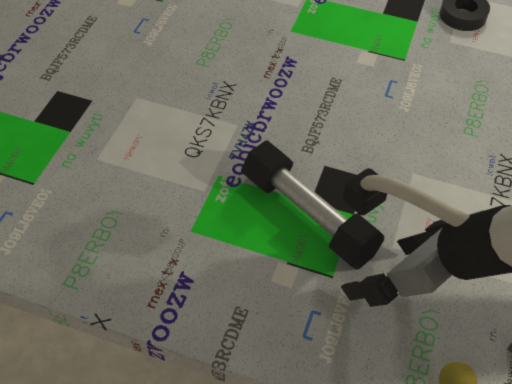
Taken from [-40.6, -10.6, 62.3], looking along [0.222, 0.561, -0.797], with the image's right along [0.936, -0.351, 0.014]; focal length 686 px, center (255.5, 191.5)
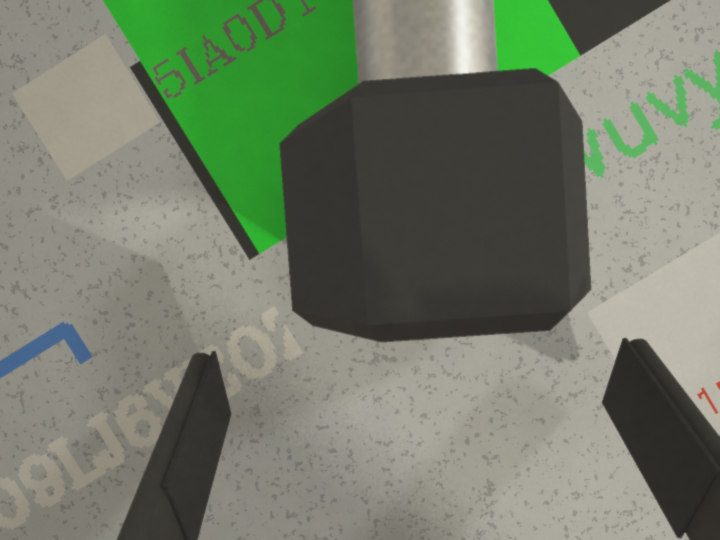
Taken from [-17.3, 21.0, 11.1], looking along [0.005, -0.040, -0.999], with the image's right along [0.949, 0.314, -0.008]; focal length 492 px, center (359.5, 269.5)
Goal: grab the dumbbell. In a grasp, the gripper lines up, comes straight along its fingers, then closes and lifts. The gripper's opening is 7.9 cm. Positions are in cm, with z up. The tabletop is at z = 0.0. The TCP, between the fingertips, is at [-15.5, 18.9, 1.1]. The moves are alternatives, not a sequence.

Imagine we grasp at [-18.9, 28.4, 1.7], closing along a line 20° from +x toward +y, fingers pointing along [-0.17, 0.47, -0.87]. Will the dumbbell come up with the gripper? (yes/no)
yes

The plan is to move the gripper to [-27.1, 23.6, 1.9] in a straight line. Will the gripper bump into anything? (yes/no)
yes
